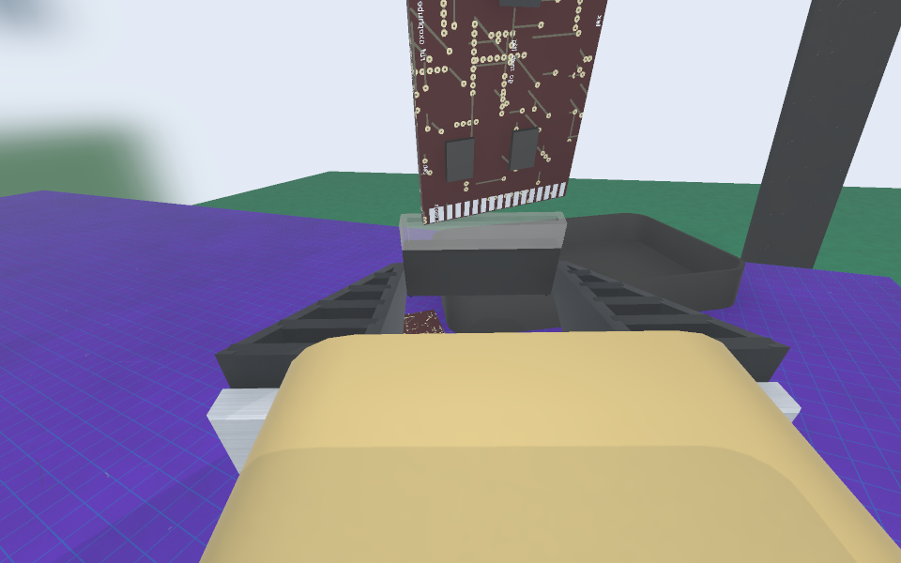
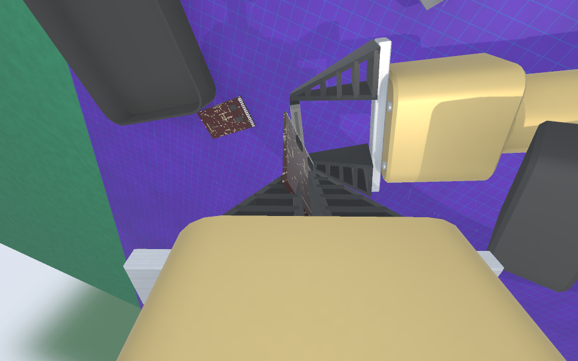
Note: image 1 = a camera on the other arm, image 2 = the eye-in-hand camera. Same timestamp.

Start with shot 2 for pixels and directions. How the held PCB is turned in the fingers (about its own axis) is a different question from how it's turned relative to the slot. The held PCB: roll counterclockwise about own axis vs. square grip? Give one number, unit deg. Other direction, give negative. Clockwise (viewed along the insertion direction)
+28
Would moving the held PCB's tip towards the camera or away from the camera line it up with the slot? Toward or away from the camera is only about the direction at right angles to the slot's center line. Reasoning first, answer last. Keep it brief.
Shot 2: tip at x=299, y=139, slot at x=299, y=142
Shot 1: tip at x=496, y=208, slot at x=482, y=218
Let g be the gap along the axis, d the offset away from shot 2's camera, and s the offset to the right in shot 2
s ≈ 0.2 mm
In shot 2 it looks -1.5 mm out along the axis: 0.43 g + 0.9 d = -1.5
In shot 1 it looks 2.4 mm out along the axis: 0.83 g - 0.05 d - 0.55 s = 2.4
Solving: g = 2.8 mm, d = -3.0 mm
Final answer: away
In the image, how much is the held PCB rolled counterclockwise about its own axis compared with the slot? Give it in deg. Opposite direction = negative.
+19
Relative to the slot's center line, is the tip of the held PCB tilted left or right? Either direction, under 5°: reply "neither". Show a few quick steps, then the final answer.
Tip at x=299, y=139
50 mm back along its center line: x=305, y=194
If it were straight, that would be at x=305, y=194
The difference has a component of 0.0 px right
At about 2.58 px/mm, that's 0.0 / 2.58 = 0.0 mm
Its tail end leans asin(0.0 / 50) = 0° that way
Final answer: neither
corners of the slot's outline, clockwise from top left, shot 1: x=407, y=217, x=556, y=215, x=558, y=220, x=406, y=222
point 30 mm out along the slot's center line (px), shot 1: x=490, y=81
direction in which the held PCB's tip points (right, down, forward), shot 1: [0.01, 0.73, 0.68]
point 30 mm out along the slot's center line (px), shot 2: x=302, y=169
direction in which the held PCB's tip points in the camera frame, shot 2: [-0.01, -0.56, 0.83]
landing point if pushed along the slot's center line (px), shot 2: x=299, y=137
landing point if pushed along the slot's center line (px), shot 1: x=495, y=219
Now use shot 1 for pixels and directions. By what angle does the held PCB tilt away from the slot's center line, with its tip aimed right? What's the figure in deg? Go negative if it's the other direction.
0
